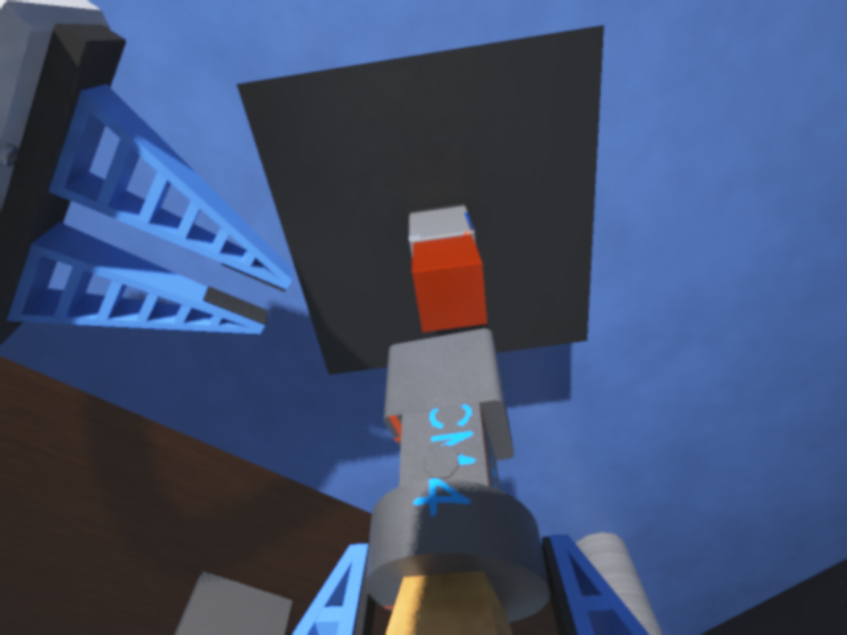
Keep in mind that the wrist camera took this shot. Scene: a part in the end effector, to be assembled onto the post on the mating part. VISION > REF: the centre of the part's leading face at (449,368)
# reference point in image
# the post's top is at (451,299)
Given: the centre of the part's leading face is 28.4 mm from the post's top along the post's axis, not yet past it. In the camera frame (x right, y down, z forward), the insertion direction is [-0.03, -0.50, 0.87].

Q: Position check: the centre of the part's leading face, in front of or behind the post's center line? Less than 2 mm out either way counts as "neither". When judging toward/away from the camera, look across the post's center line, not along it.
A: behind

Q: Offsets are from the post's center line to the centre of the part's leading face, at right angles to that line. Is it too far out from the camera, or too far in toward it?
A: Too far out from the camera, 7 mm.

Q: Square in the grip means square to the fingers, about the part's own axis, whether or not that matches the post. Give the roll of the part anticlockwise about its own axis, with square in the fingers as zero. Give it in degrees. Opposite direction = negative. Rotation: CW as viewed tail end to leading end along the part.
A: 9

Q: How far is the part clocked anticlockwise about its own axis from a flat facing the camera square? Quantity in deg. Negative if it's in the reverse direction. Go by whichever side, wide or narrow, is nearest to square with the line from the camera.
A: 10

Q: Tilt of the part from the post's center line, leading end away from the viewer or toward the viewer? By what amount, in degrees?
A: toward, 15 deg

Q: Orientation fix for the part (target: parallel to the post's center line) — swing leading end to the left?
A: yes

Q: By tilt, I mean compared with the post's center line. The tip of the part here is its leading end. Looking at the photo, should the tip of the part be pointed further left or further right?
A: It should be pointed further left.

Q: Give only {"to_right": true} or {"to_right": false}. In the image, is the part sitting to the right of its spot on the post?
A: {"to_right": false}

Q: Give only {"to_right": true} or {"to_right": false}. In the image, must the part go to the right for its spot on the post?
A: {"to_right": true}

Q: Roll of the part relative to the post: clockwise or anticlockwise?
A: anticlockwise

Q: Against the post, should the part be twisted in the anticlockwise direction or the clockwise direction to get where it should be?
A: clockwise

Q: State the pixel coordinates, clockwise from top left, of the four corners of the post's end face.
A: (412,272), (482,263), (487,323), (422,332)

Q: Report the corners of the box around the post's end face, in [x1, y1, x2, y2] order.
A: [412, 263, 487, 332]

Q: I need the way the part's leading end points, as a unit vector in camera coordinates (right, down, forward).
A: [-0.01, -0.70, 0.71]

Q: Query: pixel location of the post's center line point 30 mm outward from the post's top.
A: (459,349)

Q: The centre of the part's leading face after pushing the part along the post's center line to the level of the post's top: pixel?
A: (443,319)
